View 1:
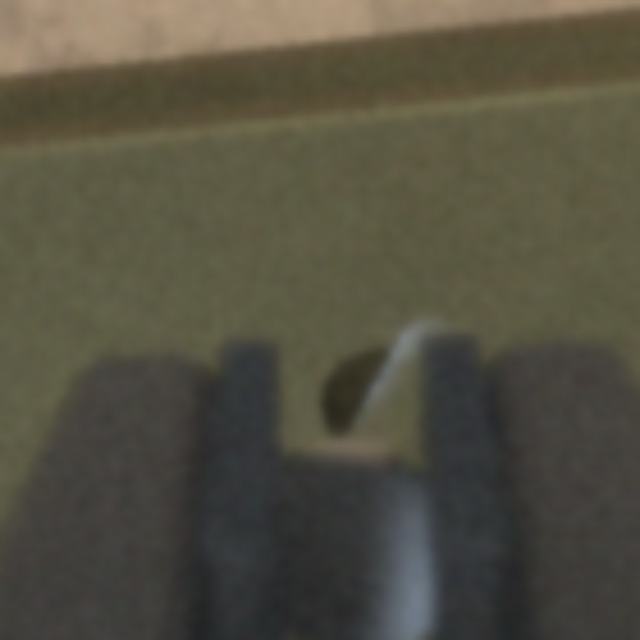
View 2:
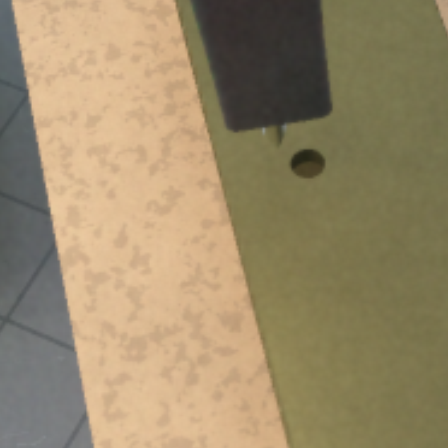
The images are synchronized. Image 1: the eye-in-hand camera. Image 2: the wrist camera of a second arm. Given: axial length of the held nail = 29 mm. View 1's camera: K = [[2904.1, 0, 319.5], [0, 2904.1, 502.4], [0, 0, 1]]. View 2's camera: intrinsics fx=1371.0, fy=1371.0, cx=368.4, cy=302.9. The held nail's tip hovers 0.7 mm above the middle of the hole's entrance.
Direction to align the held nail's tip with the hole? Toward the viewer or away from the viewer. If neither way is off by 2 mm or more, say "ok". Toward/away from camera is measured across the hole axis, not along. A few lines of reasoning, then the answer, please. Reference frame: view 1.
View 1: tip at [455, 321], hole at [382, 406]
View 2: tip at [277, 147], hole at [307, 163]
Let g be the gap along the axis, d the offset away from view 1's camera, and s the offset to the right in view 1
s ≈ 2.7 mm
In view 1 it looks -4.5 mm out along the axis: 0.38 g + 0.92 d - 0.02 s = -4.5
In view 2 it looks 3.1 mm out along the axis: 0.55 g - 0.1 d + 0.83 s = 3.1
Solving: g = 0.6 mm, d = -5.1 mm
=> Away

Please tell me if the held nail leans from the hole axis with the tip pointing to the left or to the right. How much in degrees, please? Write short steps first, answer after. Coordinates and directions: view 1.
Tip at [455, 321]
20 mm back along its center line: [382, 472]
If it were straight, that would be at [428, 497]
The difference has a component of 49.1 px to the left
At about 25.13 px/mm, that's 49.1 / 25.13 = 2.0 mm
Its rear end leans asin(2.0 / 20) = 6° that way, so its tip points to the right
=> Right, 6 degrees

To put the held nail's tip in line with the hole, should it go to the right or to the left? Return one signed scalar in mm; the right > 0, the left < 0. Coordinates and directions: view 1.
-2.7

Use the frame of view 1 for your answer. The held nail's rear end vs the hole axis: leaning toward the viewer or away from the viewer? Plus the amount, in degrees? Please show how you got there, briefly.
Tip at [455, 321]
20 mm back along its center line: [382, 472]
If it were straight, that would be at [428, 497]
The difference has a component of 15.2 px toward the viewer
At about 22.95 px/mm, that's 15.2 / 22.95 = 0.7 mm
Its rear end leans asin(0.7 / 20) = 2° that way, so its tip points away from the viewer
=> Toward, 2 degrees

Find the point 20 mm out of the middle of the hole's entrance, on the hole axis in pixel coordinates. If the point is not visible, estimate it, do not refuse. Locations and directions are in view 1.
[344, 590]

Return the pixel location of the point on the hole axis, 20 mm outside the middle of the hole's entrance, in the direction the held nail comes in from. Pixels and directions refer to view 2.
[301, 90]

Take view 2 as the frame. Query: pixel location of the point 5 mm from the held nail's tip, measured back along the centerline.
[274, 132]

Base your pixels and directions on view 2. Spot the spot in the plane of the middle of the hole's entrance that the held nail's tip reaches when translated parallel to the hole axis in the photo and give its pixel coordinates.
[278, 149]

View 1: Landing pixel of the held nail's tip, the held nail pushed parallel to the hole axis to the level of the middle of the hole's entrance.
[456, 316]
